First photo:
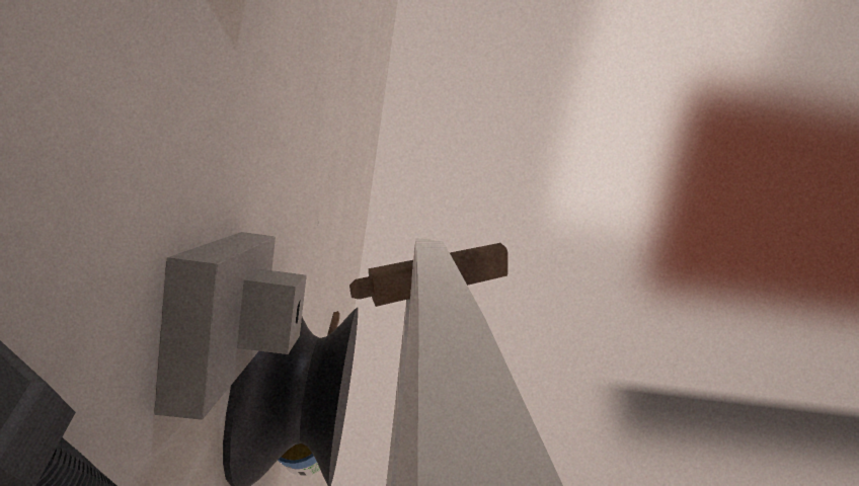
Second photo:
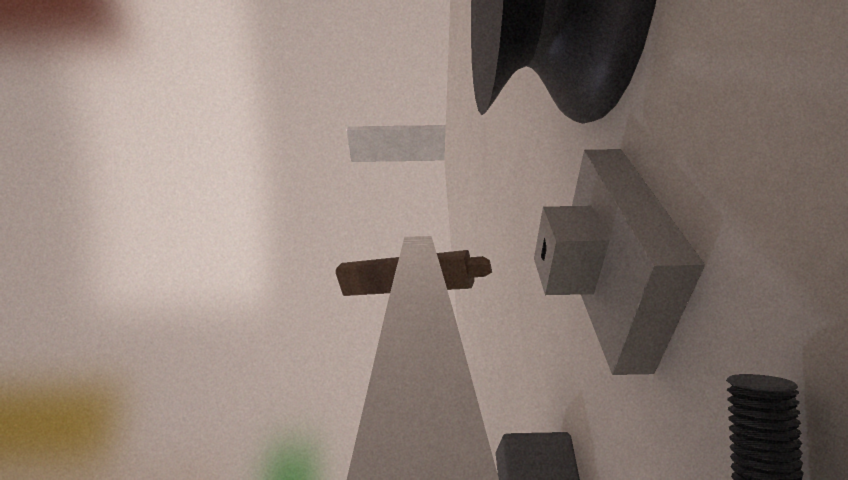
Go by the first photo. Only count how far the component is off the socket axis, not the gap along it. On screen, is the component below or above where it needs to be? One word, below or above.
above

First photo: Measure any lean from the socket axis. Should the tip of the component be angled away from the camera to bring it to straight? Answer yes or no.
yes

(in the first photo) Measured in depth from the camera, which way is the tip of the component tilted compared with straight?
Toward the camera

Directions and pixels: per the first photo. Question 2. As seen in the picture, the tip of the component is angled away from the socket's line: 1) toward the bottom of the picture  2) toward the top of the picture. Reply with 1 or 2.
1
